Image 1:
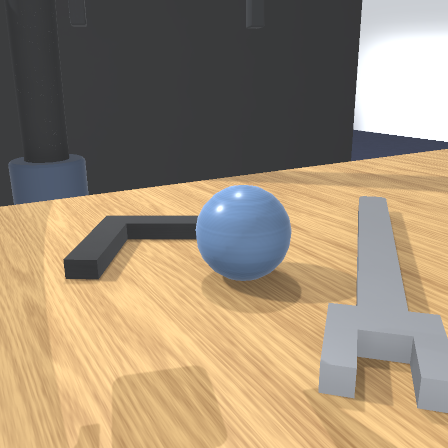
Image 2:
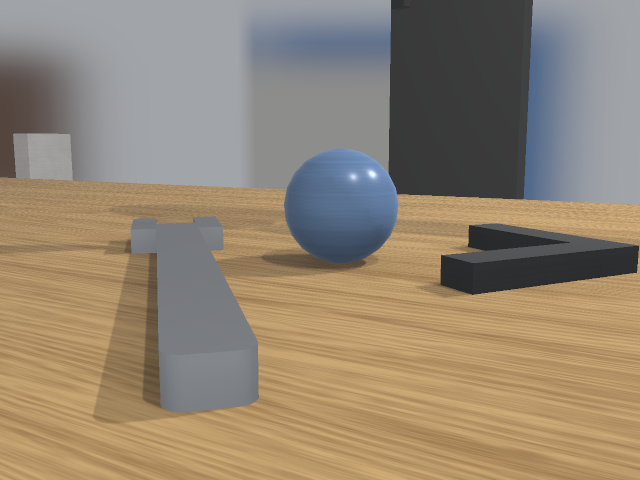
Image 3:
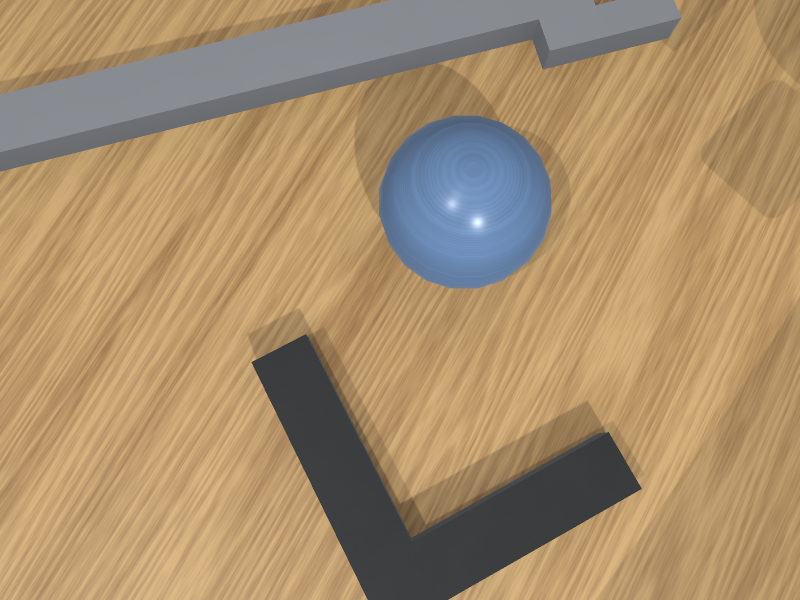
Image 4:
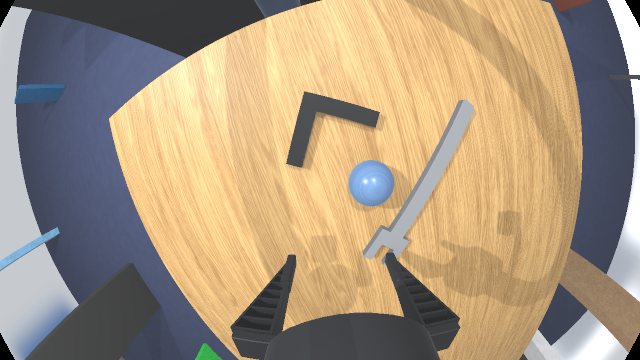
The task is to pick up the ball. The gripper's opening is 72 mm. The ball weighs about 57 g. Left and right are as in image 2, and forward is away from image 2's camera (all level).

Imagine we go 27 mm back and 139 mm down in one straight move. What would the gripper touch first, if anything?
The ball
